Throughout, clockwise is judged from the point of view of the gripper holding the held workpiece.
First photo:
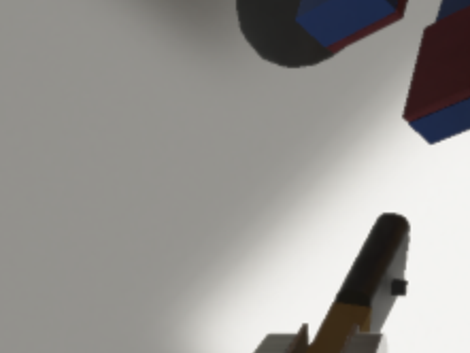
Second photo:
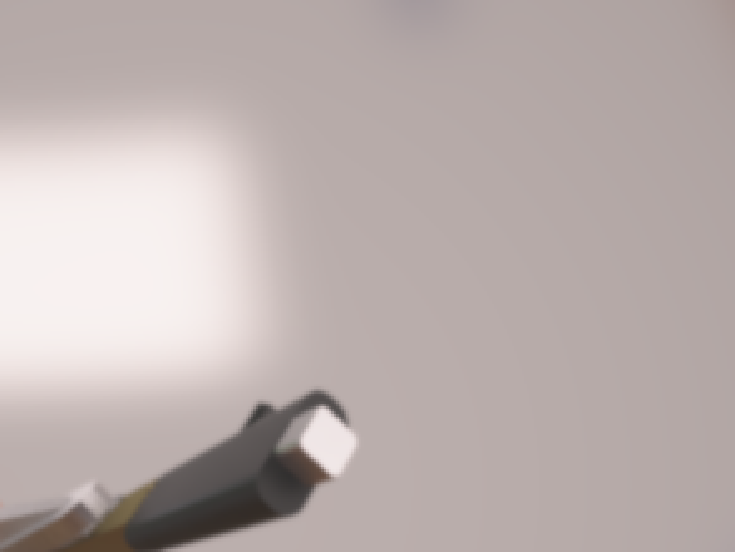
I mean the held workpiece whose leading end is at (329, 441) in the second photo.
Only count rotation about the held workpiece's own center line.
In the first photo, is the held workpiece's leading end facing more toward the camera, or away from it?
away

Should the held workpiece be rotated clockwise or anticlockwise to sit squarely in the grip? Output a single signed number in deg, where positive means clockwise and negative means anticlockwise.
-8
